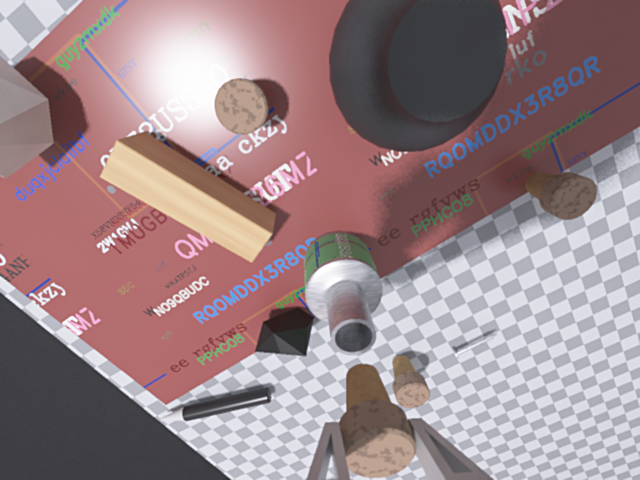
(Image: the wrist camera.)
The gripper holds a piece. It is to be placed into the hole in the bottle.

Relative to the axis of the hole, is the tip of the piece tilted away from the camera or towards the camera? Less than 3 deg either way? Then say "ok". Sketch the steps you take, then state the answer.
Tip at (362, 375)
30 mm back along its center line: (378, 449)
If it were straight, that would be at (378, 449)
The difference has a component of 0.2 px away from the camera
At about 2.07 px/mm, that's 0.2 / 2.07 = 0.1 mm
Its rear end leans asin(0.1 / 30) = 0° that way
Answer: ok
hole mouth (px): (353, 337)
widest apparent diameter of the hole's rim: 38 px
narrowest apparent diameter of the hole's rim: 30 px
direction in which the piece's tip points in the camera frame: [-0.05, -0.42, 0.90]
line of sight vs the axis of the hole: 41 deg
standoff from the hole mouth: 22.2 mm
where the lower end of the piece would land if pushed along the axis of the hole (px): (353, 337)
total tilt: 0 deg
